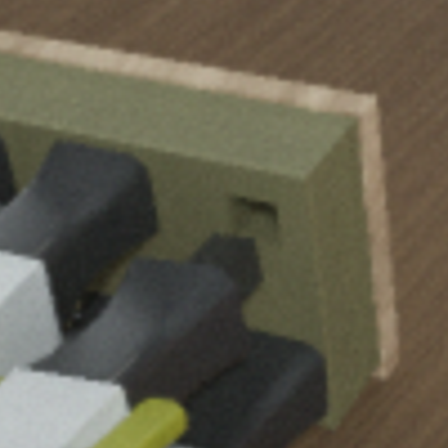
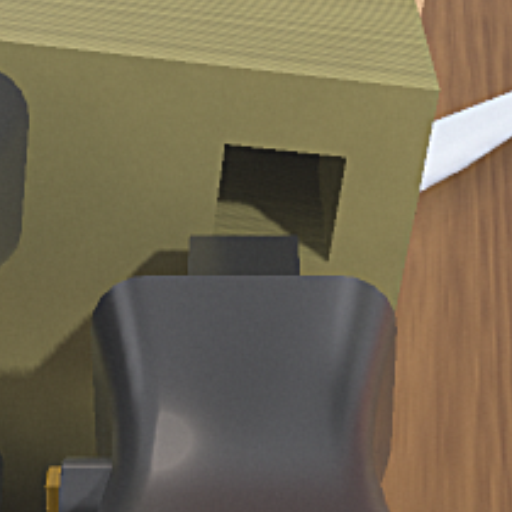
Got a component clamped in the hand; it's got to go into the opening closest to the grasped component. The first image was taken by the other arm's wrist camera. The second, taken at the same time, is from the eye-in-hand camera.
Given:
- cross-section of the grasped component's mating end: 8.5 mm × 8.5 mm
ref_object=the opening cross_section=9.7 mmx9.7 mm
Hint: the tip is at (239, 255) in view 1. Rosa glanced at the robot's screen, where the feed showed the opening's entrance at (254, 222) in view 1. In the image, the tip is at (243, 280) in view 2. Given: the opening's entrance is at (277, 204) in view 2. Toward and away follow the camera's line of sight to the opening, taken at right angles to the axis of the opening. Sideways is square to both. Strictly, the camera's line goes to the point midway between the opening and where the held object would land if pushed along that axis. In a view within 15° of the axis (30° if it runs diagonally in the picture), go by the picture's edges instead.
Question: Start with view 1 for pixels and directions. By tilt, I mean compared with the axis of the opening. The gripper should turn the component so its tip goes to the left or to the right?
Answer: So the tip goes to the left.
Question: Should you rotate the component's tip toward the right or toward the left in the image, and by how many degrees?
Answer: Toward the left, 2°
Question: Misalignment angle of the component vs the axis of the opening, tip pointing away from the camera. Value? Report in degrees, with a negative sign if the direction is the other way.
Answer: 1
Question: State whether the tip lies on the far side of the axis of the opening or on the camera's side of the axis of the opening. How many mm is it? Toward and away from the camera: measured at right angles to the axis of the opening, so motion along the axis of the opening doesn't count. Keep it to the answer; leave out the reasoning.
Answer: 5.6 mm to the far side
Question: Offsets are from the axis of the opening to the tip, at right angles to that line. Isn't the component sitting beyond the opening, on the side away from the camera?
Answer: Yes
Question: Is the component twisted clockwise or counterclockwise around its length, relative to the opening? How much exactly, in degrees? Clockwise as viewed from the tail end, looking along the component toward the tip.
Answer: 7° counterclockwise
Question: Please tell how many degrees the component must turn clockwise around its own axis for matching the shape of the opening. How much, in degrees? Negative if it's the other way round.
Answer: 7
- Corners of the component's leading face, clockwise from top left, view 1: (214, 233), (254, 237), (263, 277), (224, 272)
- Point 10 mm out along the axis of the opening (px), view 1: (226, 254)
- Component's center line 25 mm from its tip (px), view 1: (162, 336)
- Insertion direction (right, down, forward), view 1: [0.42, -0.53, 0.74]
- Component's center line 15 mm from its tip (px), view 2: (243, 378)
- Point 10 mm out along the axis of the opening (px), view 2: (281, 267)
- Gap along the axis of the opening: 3.1 mm
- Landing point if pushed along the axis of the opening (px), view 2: (243, 260)
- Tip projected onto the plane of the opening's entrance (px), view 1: (247, 245)
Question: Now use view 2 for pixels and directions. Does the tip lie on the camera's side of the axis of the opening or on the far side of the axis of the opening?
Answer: Far side
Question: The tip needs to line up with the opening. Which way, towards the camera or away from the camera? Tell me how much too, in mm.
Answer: 5.0 mm towards
